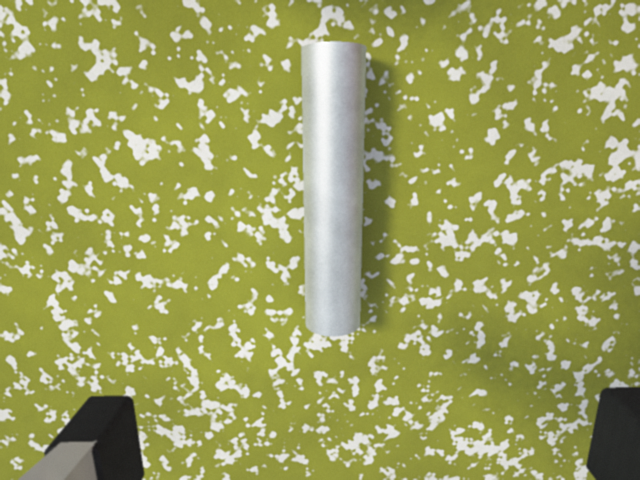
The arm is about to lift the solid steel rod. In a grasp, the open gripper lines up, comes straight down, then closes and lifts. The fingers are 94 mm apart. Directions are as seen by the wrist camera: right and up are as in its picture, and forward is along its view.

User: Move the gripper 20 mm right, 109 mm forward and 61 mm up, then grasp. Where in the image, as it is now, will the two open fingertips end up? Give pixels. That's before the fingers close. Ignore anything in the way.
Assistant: (282, 197) and (480, 195)

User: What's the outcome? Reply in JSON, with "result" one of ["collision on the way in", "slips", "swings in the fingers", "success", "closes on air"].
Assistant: {"result": "success"}

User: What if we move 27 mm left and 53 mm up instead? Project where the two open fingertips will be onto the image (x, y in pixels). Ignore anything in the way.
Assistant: (10, 179) and (462, 173)

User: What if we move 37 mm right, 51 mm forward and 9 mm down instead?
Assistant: (320, 389) and (602, 384)
